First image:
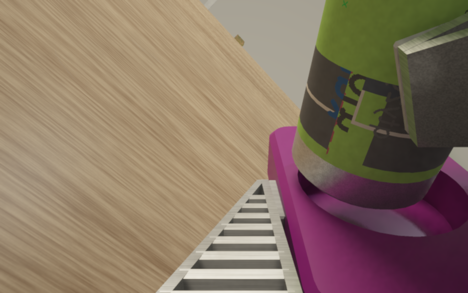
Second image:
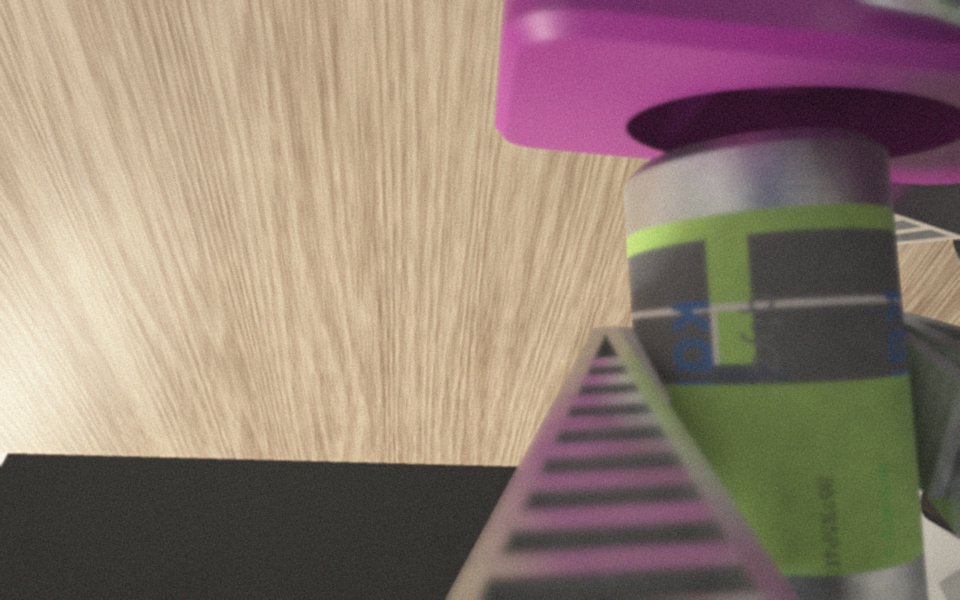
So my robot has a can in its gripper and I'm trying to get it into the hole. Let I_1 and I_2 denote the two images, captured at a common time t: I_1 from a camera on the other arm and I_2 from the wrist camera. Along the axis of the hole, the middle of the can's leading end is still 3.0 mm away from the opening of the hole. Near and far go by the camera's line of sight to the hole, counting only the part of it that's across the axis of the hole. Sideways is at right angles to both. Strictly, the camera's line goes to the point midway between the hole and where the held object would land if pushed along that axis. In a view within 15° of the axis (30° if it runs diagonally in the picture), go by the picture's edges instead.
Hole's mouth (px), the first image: [377, 181]
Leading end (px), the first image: [355, 167]
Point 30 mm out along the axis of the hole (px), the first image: [404, 67]
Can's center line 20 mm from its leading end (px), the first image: [380, 99]
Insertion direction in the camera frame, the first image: [0.00, 0.89, 0.45]
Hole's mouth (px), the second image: [782, 134]
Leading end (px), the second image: [745, 162]
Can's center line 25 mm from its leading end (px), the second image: [759, 337]
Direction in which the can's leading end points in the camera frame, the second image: [-0.05, -1.00, 0.06]
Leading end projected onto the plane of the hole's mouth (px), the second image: [748, 141]
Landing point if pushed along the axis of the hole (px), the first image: [353, 176]
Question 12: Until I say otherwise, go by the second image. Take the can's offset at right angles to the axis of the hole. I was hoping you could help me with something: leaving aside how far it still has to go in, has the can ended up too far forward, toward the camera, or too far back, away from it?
back
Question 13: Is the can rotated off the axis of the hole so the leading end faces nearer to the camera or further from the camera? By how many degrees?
1 degree further
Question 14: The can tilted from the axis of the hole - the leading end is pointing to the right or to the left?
Left
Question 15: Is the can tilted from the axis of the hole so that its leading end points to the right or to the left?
Left
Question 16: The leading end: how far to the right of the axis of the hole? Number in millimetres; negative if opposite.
-4
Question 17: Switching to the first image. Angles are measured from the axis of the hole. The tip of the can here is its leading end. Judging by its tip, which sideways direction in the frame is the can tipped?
Left
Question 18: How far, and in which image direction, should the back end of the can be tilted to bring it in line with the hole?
8° to the left
